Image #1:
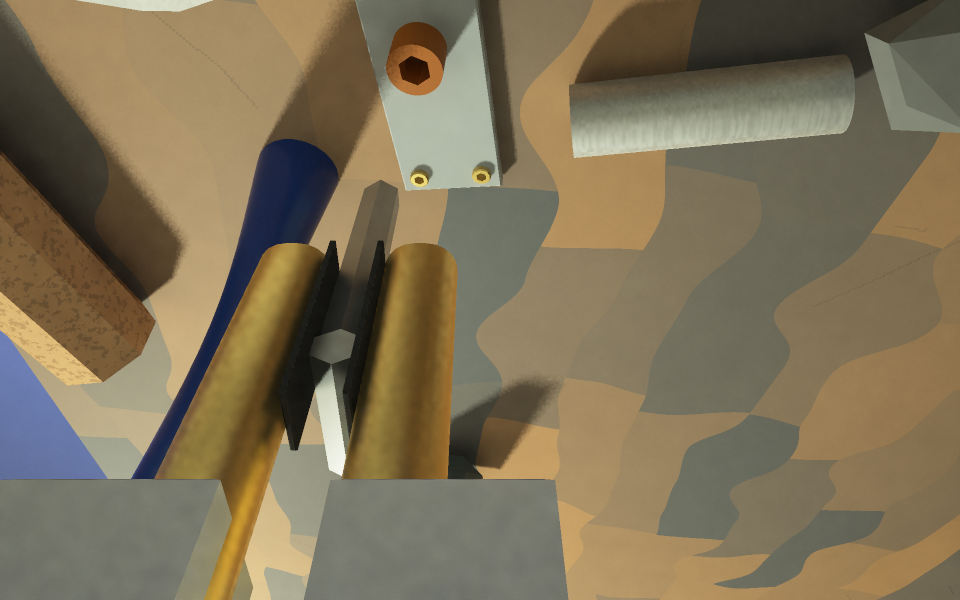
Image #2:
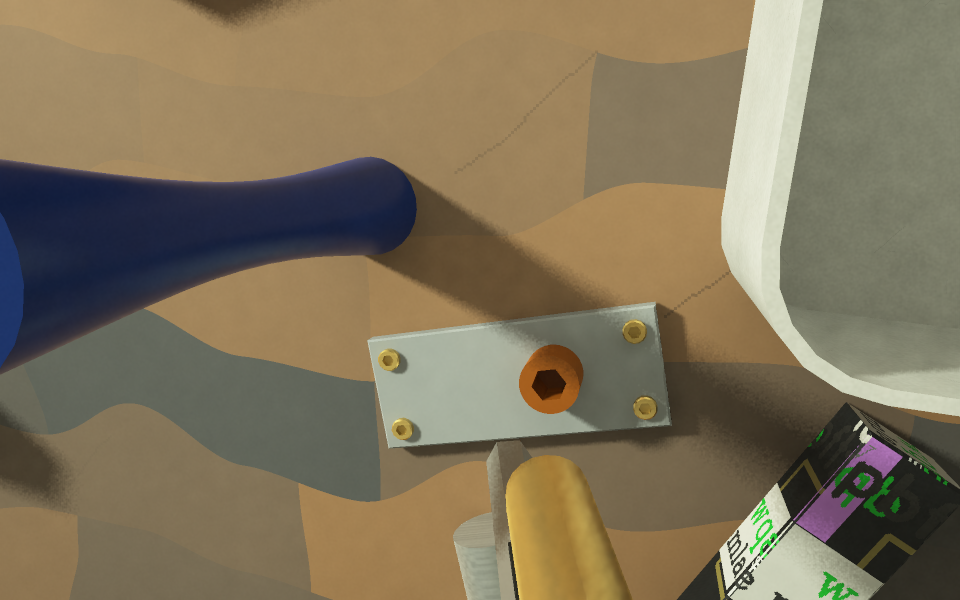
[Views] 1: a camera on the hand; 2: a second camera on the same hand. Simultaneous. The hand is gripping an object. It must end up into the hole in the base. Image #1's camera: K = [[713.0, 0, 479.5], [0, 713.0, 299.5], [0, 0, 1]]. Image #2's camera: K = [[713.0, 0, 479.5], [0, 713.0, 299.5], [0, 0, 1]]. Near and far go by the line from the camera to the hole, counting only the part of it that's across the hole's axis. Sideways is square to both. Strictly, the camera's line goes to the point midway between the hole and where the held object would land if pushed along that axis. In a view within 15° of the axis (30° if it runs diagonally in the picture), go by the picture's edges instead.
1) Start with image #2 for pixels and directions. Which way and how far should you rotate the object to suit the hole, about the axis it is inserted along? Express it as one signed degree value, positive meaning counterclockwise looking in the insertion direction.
+7°
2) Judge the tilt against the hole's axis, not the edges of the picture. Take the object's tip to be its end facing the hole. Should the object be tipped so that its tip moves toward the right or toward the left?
Its tip should move toward the right.
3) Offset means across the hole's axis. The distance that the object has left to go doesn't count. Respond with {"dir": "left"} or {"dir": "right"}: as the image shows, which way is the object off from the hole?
{"dir": "left"}
